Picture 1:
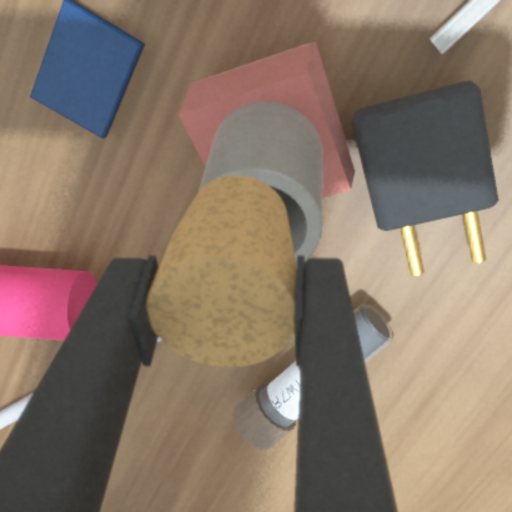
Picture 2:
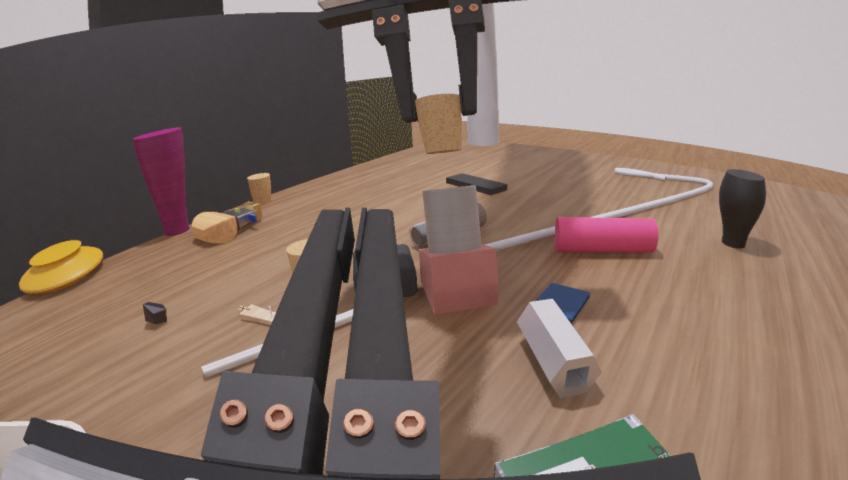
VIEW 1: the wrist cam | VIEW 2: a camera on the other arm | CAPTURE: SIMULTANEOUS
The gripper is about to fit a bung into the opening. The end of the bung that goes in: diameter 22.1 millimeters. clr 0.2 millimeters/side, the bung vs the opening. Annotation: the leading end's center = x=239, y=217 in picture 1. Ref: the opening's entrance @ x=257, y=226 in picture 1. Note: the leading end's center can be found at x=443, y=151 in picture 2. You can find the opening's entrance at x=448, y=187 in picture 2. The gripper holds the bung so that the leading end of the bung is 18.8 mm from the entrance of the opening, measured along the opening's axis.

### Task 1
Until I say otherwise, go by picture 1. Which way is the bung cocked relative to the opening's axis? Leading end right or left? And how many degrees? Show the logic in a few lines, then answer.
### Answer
Leading end at x=239, y=217
20 mm back along its center line: x=228, y=283
If it were straight, that would be at x=227, y=284
The difference has a component of 0.9 px right
At about 6.07 px/mm, that's 0.9 / 6.07 = 0.1 mm
Its back end leans asin(0.1 / 20) = 0° that way
So: 0°
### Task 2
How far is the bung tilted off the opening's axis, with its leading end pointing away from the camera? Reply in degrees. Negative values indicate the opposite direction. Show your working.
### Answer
Leading end at x=239, y=217
20 mm back along its center line: x=228, y=283
If it were straight, that would be at x=227, y=284
The difference has a component of 0.8 px towards the camera
At about 4.55 px/mm, that's 0.8 / 4.55 = 0.2 mm
Its back end leans asin(0.2 / 20) = 1° that way, so its leading end points away from the camera
So: 1
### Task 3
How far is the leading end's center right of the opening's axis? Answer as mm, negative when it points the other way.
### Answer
-4.0
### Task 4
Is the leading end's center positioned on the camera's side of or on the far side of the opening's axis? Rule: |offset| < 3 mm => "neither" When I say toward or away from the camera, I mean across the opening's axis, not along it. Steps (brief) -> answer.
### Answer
Picture 1: leading end at x=239, y=217, opening at x=257, y=226
Picture 2: leading end at x=443, y=151, opening at x=448, y=187
Let g be the gap along the axis, d the offset away from picture 1's camera, and s the offset to the right in picture 1
s ≈ -4.0 mm
In picture 1 it looks -1.2 mm out along the axis: 0.58 g + 0.82 d + 0.02 s = -1.2
In picture 2 it looks 18.8 mm out along the axis: 1.0 g = 18.8
Solving: g = 18.8 mm, d = -14.7 mm
So: camera's side
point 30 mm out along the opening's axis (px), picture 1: x=244, y=315
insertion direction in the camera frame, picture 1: [0.00, -0.66, 0.75]
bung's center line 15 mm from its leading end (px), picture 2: x=440, y=123
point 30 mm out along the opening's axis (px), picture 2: x=443, y=133
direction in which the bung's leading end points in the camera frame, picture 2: [0.11, 0.99, 0.11]
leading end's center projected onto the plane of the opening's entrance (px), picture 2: x=447, y=188
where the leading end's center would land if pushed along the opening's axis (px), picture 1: x=248, y=167
